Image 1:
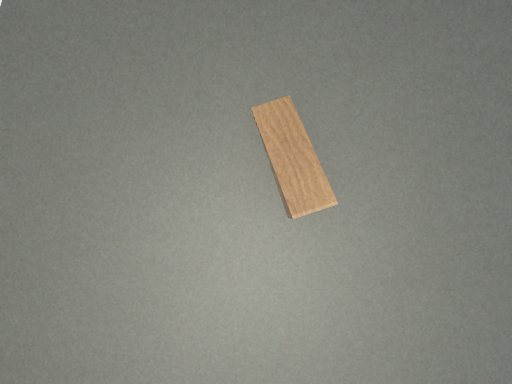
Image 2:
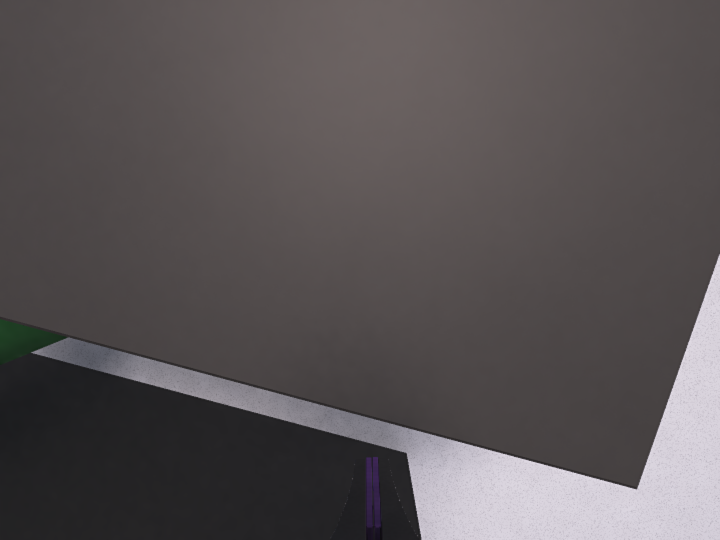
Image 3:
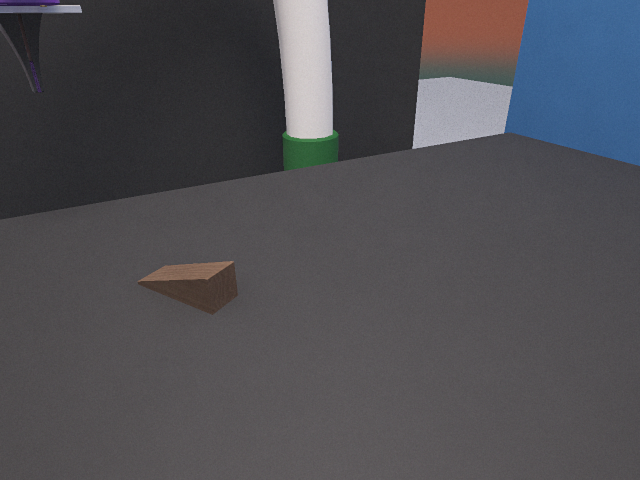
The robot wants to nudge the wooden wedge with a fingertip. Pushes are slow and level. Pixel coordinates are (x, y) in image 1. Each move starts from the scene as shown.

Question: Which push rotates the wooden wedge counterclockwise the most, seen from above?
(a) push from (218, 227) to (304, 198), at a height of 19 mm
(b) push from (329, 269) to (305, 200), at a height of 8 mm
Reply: (a)

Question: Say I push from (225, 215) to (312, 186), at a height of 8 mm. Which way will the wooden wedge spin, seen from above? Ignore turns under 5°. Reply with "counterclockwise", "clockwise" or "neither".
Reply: counterclockwise

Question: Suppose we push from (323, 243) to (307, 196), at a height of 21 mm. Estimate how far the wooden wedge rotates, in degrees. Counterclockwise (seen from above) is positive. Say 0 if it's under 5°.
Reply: 0

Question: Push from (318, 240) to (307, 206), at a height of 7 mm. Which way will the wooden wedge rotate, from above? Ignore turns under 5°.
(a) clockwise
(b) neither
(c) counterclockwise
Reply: b

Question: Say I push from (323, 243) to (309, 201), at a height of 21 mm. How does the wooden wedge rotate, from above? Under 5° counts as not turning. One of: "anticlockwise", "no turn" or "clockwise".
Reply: no turn
